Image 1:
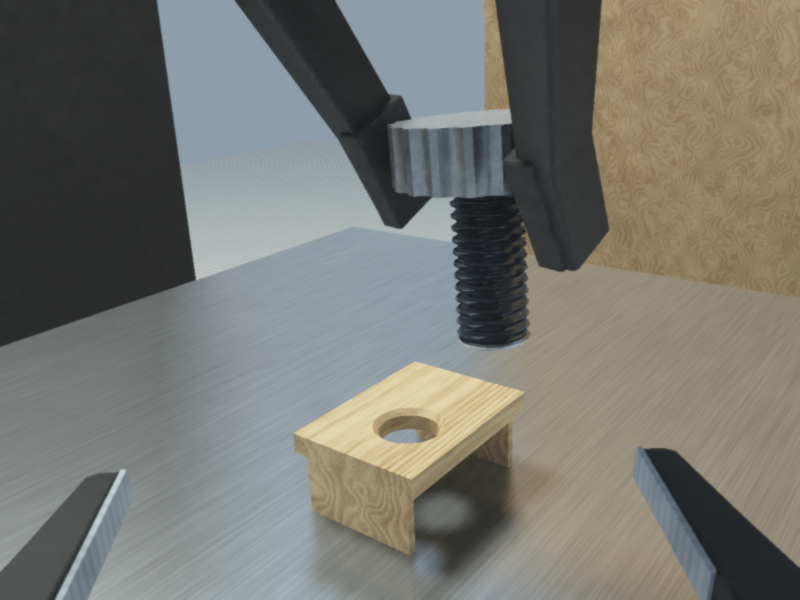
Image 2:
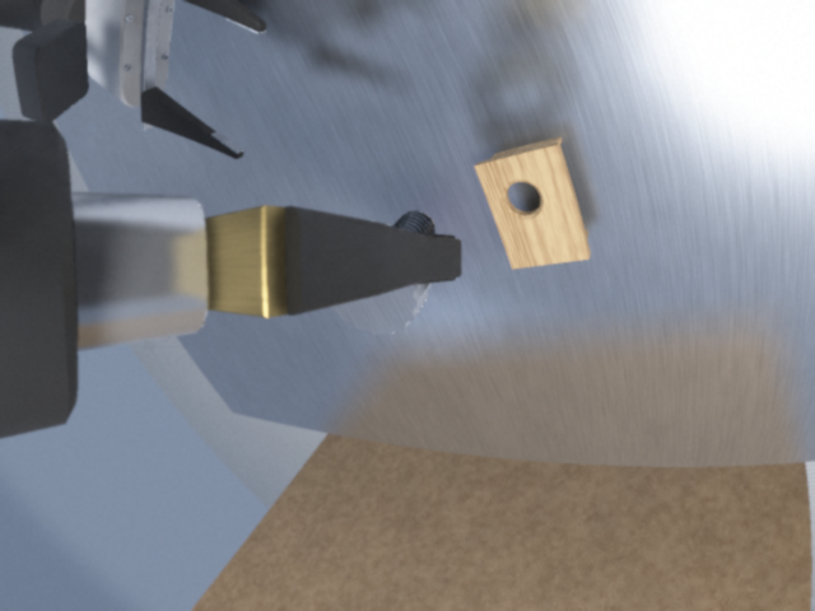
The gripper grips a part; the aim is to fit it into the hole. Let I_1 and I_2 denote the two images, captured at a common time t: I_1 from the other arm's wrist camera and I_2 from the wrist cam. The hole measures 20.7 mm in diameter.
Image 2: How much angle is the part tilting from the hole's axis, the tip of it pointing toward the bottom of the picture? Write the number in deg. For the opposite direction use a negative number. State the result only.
1

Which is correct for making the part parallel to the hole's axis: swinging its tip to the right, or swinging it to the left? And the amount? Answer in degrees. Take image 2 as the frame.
right, 3 deg

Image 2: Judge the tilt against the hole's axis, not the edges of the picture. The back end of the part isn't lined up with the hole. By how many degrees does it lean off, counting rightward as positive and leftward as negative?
+3°
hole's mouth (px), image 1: (408, 424)
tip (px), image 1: (493, 338)
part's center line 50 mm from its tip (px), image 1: (484, 153)
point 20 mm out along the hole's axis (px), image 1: (406, 371)
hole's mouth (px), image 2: (522, 200)
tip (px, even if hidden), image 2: (418, 226)
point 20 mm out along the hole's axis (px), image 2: (513, 214)
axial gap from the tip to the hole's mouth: 4.54 cm
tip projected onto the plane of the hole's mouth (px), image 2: (451, 194)
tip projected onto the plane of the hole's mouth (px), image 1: (493, 481)

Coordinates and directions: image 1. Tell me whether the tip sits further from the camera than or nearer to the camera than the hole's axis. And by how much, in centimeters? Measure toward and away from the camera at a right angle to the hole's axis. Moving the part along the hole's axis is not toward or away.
nearer, 3.41 cm
